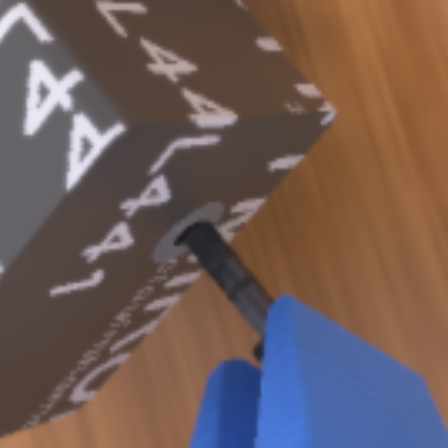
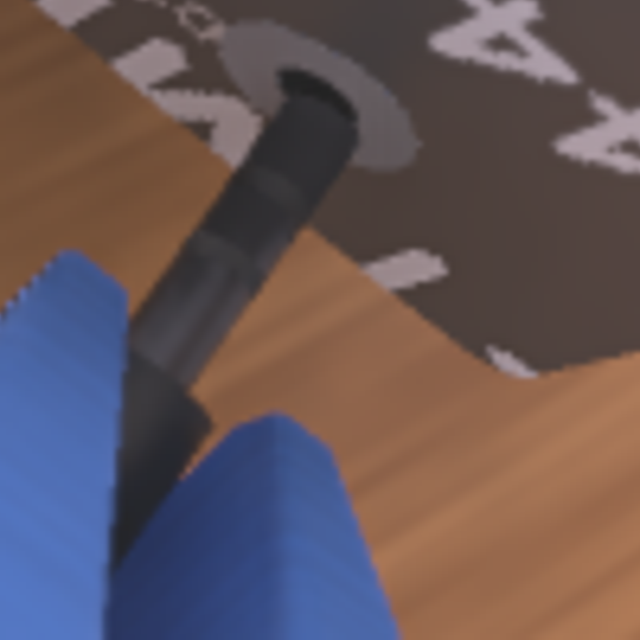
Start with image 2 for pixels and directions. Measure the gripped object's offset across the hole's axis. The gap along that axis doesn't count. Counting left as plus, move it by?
1 mm
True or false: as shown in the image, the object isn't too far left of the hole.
True
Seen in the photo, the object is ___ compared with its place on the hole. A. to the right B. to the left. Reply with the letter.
A
